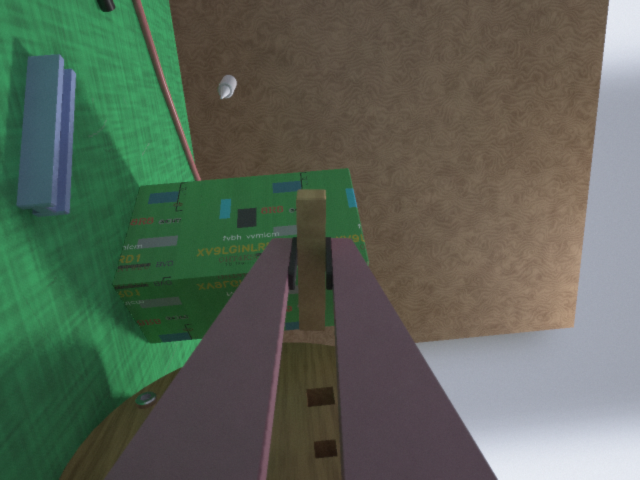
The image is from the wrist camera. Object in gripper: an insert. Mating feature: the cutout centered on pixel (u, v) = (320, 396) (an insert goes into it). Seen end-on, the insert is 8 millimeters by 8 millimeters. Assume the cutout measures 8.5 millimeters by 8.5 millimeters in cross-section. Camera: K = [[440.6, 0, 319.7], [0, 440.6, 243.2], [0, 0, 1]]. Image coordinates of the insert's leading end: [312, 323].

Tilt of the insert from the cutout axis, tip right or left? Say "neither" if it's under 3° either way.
left
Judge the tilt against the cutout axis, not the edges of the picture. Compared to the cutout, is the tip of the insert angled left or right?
Left.
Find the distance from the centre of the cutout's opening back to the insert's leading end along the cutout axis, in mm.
20.3 mm
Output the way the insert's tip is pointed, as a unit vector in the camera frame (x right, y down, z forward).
[0.00, 0.90, 0.43]
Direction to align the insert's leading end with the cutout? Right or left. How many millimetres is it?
right, 0.5 mm
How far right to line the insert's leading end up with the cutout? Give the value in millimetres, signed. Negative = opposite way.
0.5
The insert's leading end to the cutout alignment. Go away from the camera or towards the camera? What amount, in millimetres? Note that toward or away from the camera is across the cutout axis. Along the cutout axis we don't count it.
towards, 9.9 mm
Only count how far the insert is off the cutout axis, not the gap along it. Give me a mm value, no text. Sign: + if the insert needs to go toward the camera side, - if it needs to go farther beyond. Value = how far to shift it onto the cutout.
9.9
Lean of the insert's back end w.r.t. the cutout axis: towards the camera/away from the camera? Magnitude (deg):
towards, 6°
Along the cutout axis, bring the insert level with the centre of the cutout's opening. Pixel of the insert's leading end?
[317, 377]
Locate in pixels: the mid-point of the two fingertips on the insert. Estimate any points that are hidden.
[311, 244]
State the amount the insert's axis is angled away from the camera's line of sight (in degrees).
54°
